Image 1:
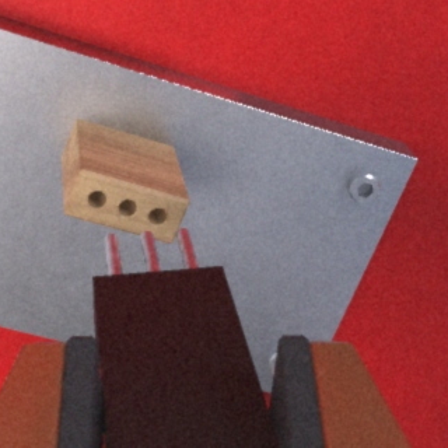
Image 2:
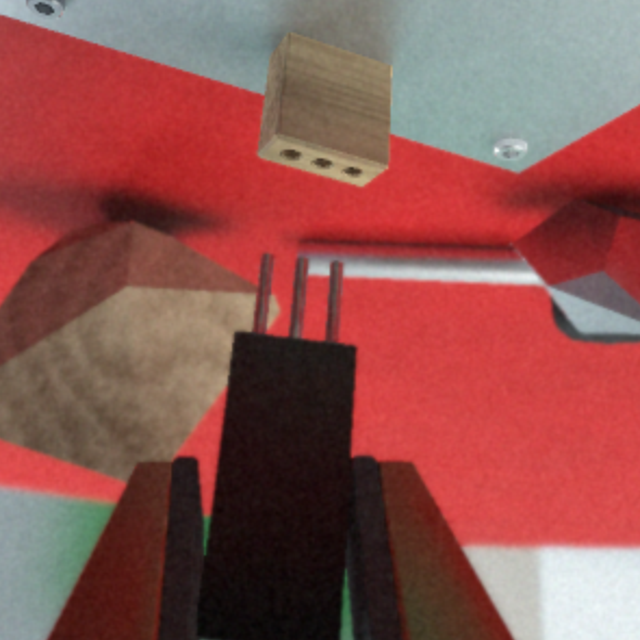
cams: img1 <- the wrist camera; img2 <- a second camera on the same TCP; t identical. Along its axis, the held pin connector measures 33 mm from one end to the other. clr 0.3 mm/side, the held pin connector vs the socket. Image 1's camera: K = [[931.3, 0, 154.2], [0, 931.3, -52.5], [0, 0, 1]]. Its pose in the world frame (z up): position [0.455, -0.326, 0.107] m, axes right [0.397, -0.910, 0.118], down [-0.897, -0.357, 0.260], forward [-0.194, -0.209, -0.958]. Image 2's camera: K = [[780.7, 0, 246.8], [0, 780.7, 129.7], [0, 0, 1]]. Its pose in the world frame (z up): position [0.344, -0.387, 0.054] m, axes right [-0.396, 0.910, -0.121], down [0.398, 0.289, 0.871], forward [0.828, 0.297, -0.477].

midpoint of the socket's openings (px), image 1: (127, 209)
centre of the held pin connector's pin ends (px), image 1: (147, 236)
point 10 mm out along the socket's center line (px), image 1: (137, 263)
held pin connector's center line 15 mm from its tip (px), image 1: (167, 341)
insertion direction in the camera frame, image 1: [-0.12, -0.26, 0.96]
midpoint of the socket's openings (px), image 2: (322, 164)
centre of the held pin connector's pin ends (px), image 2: (302, 259)
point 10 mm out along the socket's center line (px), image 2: (314, 255)
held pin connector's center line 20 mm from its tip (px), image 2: (282, 473)
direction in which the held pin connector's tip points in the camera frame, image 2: [0.12, -0.86, 0.49]
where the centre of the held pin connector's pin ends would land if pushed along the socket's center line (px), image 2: (310, 173)
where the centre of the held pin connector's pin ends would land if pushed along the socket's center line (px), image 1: (137, 186)
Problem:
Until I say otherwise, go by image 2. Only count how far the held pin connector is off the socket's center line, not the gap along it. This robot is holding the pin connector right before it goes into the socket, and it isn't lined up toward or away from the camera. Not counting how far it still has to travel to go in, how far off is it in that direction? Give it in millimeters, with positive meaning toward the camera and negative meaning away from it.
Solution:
-2.6 mm
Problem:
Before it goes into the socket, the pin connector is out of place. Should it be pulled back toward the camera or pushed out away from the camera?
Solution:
Pulled back
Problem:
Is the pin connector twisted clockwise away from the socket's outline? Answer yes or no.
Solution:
No
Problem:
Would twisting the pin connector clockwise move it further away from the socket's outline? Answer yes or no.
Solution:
No
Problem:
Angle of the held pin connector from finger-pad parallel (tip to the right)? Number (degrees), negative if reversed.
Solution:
7.2
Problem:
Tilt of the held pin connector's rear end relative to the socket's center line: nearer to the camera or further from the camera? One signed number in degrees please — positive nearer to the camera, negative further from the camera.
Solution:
0.7
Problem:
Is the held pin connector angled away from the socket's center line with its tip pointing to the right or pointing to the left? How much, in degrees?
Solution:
right, 0.1°
